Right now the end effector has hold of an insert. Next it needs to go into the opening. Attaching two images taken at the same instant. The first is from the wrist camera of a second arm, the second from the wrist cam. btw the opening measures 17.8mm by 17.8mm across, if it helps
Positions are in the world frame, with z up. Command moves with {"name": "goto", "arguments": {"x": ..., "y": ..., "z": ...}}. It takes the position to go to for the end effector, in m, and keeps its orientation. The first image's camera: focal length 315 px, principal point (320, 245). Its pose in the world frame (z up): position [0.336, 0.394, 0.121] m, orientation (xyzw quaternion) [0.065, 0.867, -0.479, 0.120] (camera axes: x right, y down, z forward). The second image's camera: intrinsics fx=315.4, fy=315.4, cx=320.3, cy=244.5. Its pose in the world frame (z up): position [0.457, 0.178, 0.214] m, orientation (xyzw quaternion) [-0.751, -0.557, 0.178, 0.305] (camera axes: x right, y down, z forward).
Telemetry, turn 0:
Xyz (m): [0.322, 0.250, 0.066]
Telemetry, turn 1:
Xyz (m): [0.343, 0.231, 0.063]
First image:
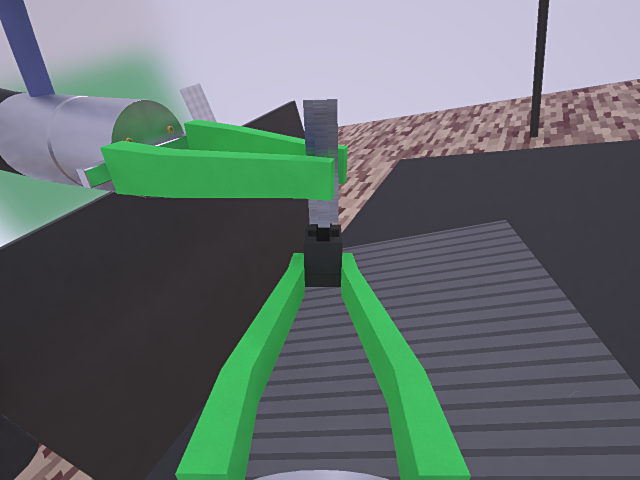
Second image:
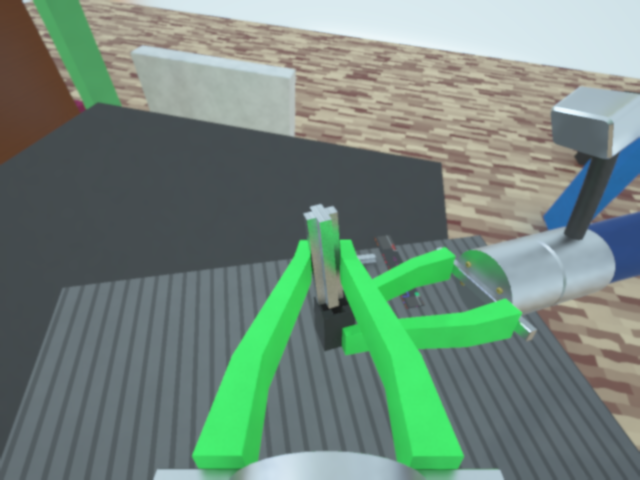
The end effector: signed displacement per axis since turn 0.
[0.021, -0.019, -0.003]
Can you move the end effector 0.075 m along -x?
{"name": "goto", "arguments": {"x": 0.268, "y": 0.231, "z": 0.063}}
